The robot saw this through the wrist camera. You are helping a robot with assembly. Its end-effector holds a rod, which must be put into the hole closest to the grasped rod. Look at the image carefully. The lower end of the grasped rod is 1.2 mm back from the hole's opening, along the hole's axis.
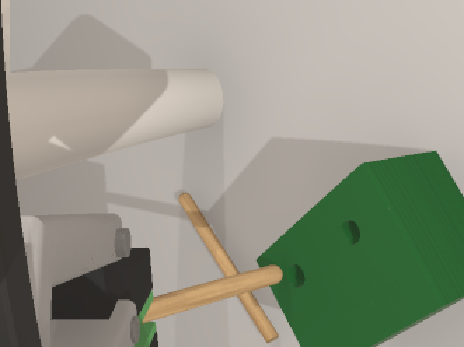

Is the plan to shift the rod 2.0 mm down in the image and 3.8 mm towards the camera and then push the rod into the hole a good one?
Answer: No. Swing the rod's tail end 2° down in the image, pivoting on its tip. Then make that move, and push it straight in.
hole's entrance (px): (295, 275)
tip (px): (280, 272)
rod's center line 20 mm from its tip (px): (214, 291)
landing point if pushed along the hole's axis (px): (283, 271)
